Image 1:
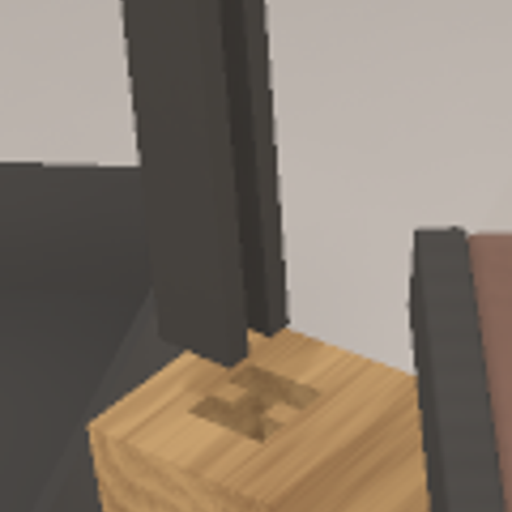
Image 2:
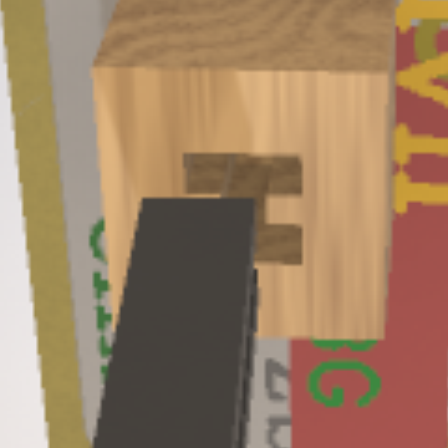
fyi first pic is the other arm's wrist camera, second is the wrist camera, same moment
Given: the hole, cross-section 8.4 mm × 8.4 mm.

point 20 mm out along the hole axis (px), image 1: (229, 199)
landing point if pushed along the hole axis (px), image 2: (210, 210)

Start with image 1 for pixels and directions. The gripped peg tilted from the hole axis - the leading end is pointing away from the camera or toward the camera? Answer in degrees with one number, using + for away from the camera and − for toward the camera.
2

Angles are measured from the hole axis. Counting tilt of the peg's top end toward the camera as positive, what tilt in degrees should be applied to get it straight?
-2°
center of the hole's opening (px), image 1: (255, 402)

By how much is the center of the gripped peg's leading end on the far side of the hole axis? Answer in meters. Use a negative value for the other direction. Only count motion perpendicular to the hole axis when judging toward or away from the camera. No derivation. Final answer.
0.0016
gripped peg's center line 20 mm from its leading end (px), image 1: (205, 129)
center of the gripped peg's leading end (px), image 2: (201, 248)
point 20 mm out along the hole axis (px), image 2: (216, 343)
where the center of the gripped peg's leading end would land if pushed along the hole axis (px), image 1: (232, 394)

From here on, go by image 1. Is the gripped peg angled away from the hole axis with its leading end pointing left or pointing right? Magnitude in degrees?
left, 2°

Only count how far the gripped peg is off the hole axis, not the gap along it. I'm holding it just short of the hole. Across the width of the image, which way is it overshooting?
To the left.

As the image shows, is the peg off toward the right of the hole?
No
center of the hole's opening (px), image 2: (244, 209)
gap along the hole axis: 0.0061 m
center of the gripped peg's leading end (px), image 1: (224, 335)
